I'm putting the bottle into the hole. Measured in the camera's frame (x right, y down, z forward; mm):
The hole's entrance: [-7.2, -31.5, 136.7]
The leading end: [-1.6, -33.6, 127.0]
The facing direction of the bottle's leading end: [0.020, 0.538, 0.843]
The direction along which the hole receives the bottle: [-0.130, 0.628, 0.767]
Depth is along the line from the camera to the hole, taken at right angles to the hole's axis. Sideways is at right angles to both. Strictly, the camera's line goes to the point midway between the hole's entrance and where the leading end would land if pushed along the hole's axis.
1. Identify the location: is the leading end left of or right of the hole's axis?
right
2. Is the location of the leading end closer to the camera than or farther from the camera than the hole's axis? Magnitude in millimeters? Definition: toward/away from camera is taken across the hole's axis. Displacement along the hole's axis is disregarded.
4.3 mm closer
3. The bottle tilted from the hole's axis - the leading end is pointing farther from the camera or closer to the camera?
farther
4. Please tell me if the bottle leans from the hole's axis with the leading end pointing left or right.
right
